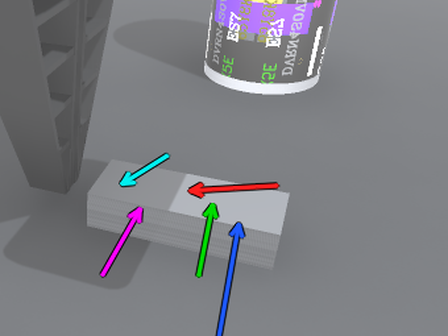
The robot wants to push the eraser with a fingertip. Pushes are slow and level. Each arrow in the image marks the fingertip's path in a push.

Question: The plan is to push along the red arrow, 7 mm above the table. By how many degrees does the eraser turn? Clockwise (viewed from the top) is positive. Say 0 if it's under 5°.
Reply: 0
